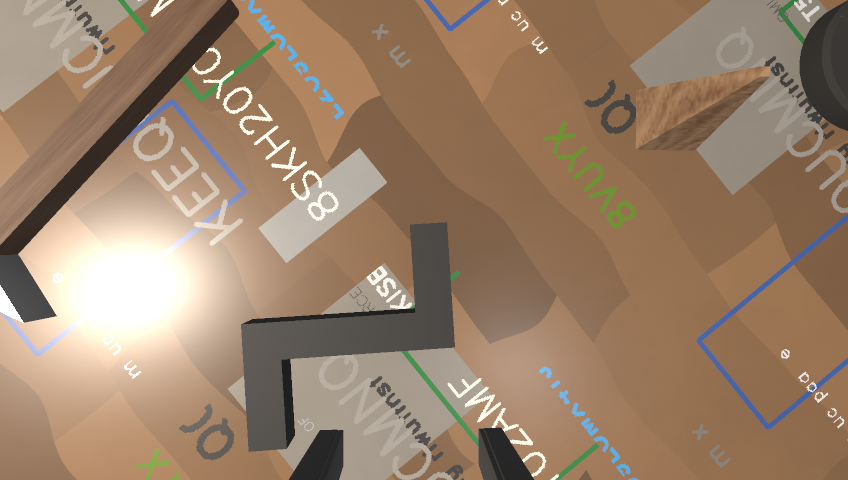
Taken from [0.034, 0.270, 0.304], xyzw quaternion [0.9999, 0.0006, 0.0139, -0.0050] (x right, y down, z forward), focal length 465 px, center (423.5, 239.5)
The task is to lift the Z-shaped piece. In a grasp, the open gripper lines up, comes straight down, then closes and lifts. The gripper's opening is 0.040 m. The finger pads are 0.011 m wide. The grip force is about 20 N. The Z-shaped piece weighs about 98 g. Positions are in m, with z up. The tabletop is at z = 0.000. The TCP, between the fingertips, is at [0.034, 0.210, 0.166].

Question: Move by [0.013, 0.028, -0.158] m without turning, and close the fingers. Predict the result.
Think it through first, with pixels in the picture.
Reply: Open fingertips: [400, 295] and [463, 295]
Their height above the table: 0.007 m
Way in: clear.
The fingers overlap it by 0.013 m from their tips.
Width at the pads: 0.023 m
Once gripped, the pads press on it head-on.
Weight: about 98 g
Center of mass: [350, 332], 0.056 m horizontally from the middle of where it's gripped
The pads can hold that.
Answer: It's held firmly, and lifts cleanly.

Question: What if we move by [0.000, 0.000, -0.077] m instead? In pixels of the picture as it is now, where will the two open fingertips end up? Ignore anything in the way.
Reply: [367, 375] and [454, 374]

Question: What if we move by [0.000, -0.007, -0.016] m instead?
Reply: [350, 447] and [471, 445]

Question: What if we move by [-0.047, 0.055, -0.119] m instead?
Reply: [290, 252] and [363, 252]
